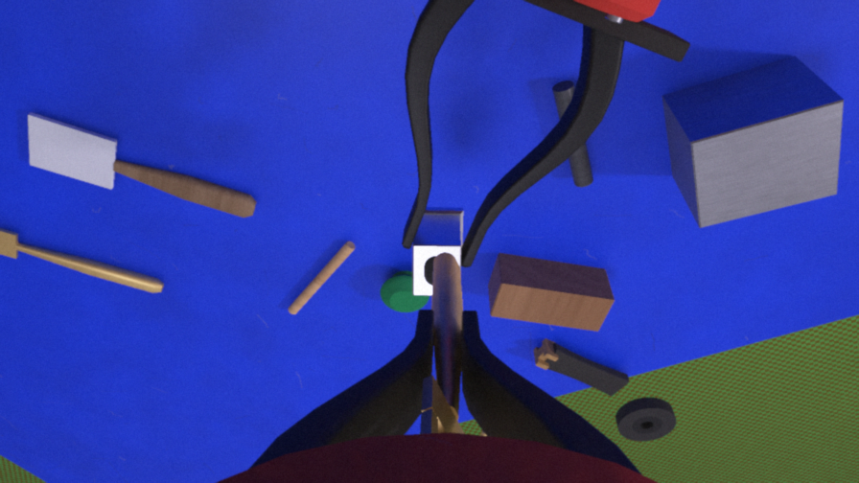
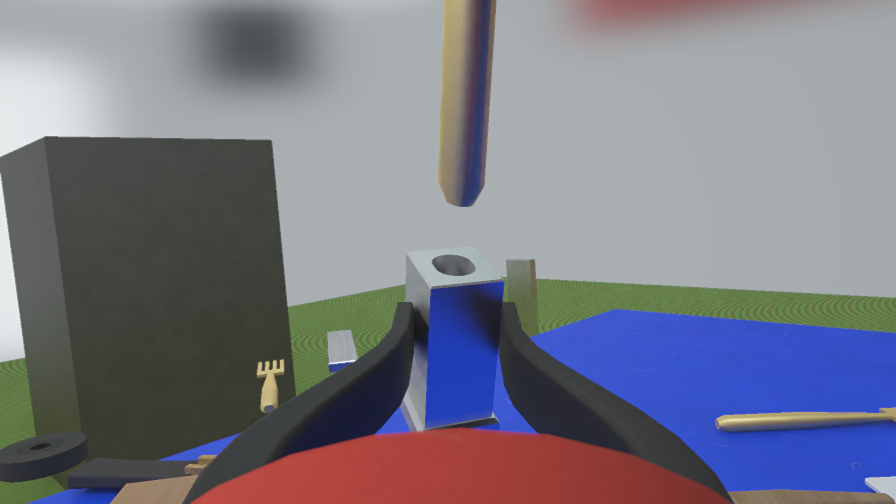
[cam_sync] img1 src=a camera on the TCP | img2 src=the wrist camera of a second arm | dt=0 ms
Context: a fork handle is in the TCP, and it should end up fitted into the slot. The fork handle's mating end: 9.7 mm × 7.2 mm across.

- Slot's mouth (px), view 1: [436, 271]
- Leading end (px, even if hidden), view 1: [446, 261]
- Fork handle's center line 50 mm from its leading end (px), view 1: [447, 339]
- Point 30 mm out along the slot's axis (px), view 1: [434, 308]
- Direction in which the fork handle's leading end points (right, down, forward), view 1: [0.01, -0.34, 0.94]
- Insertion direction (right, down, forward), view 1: [0.02, -0.34, 0.94]
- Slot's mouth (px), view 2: [453, 264]
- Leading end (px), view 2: [460, 202]
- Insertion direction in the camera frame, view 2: [-0.05, 0.91, 0.40]
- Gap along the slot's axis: 18.5 mm
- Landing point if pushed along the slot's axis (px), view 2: [455, 287]
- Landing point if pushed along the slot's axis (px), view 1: [447, 241]

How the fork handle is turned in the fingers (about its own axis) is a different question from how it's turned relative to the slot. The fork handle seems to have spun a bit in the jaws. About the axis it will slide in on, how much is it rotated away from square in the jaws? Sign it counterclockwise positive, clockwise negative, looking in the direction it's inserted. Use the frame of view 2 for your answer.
26°

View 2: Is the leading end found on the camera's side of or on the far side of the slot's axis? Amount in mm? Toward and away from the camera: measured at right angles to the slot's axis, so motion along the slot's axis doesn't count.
Camera's side, 11.4 mm

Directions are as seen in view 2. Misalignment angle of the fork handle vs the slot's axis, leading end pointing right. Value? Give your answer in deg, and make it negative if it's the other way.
+1

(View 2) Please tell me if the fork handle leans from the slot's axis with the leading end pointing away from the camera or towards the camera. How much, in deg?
0°

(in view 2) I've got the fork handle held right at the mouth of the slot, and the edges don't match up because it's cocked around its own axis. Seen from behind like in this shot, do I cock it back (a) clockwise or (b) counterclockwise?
a

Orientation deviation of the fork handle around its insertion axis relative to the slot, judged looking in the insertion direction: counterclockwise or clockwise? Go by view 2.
counterclockwise
